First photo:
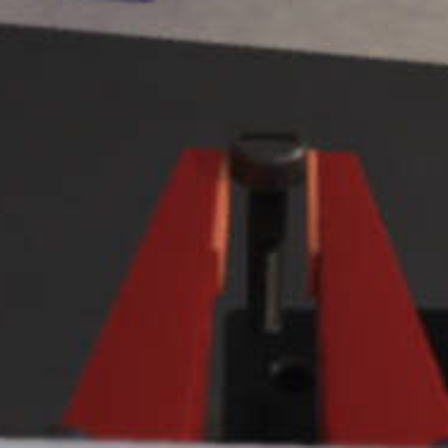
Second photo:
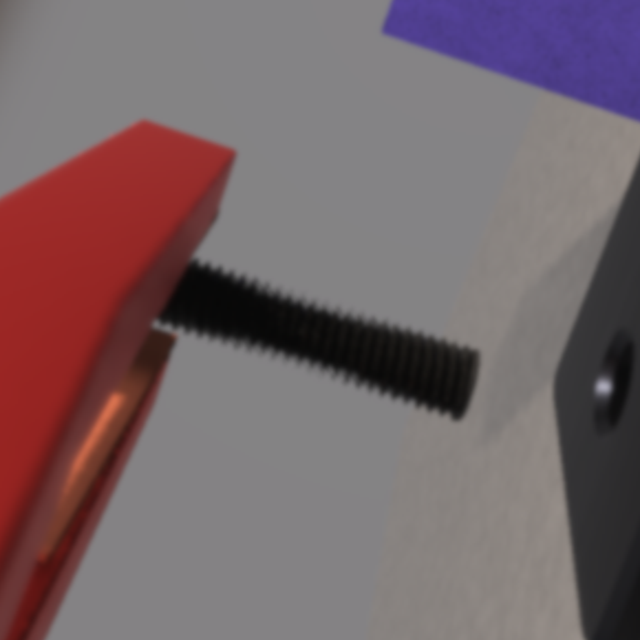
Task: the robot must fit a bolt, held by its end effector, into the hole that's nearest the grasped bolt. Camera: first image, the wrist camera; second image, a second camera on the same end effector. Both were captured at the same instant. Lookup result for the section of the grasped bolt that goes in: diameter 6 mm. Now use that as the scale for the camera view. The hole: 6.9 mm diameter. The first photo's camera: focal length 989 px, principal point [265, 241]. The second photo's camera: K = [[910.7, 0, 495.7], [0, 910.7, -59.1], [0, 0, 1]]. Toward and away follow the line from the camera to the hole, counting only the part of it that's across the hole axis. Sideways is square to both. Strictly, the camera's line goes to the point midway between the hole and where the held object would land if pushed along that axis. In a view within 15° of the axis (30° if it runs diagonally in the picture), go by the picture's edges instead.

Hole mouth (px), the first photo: [294, 375]
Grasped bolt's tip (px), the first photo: [263, 323]
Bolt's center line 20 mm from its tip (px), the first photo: [266, 229]
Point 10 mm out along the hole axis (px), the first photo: [296, 334]
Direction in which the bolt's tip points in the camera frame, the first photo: [-0.02, 0.77, 0.64]
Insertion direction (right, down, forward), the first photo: [-0.02, 0.77, 0.64]
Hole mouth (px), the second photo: [613, 381]
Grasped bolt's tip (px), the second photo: [469, 385]
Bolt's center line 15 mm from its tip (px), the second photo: [300, 330]
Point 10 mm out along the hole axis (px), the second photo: [499, 344]
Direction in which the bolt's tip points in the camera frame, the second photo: [0.94, 0.33, 0.06]
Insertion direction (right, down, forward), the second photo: [0.94, 0.33, 0.06]
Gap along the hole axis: 11 mm
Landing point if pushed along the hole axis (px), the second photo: [588, 423]
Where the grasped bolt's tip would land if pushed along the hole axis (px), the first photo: [262, 367]
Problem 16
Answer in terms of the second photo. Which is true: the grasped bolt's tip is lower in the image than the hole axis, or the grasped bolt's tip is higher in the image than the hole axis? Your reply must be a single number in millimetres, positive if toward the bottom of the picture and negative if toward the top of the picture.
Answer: 4
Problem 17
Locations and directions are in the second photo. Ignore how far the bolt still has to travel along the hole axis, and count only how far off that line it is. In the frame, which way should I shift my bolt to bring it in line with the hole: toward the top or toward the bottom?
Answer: top
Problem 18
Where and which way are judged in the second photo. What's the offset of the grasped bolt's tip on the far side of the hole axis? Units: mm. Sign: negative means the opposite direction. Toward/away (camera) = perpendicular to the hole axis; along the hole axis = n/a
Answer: 4
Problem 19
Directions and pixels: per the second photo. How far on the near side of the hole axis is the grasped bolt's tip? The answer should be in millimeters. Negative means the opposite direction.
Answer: -4
